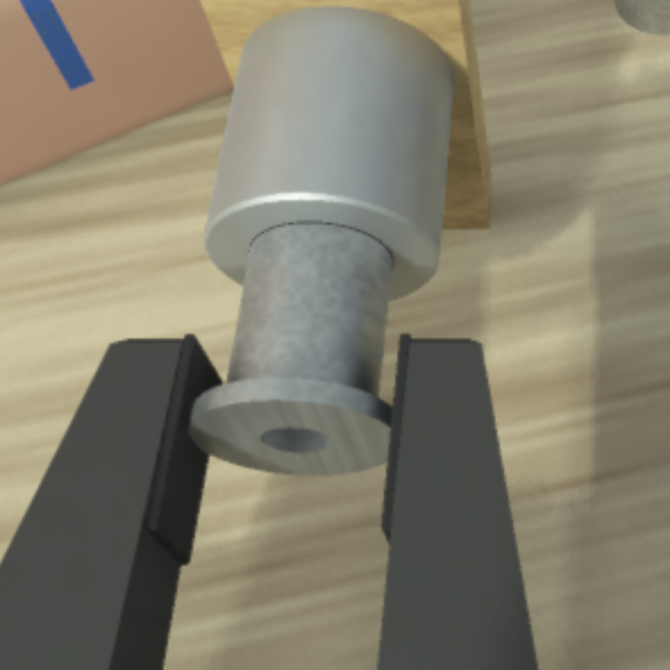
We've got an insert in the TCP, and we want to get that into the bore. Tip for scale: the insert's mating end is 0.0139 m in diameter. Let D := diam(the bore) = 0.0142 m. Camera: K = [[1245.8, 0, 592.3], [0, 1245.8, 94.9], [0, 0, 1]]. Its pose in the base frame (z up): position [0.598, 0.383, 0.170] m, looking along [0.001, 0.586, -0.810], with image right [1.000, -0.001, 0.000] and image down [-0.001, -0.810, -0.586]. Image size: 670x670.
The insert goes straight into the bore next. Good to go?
Yes. It's lined up and straight, so guide it straight in.
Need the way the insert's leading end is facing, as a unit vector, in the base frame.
[0.00, 1.00, 0.00]
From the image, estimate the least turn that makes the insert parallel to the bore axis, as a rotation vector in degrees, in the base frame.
[0, 0, 0]
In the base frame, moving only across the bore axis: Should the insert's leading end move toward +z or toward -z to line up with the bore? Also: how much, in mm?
-z, 0.1 mm
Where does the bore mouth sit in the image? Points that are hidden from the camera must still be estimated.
(322, 257)
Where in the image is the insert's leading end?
(321, 258)
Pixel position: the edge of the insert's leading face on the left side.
(250, 250)
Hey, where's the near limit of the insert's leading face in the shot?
(326, 224)
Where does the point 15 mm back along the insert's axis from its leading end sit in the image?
(301, 403)
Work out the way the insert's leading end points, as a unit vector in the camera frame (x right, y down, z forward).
[0.00, -0.81, 0.59]
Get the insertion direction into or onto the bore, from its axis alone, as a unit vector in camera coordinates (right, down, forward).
[0.00, -0.81, 0.59]
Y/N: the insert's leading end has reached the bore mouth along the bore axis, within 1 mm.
yes
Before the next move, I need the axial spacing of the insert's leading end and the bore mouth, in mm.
0.2 mm
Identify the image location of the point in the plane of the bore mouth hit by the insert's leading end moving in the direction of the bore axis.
(322, 257)
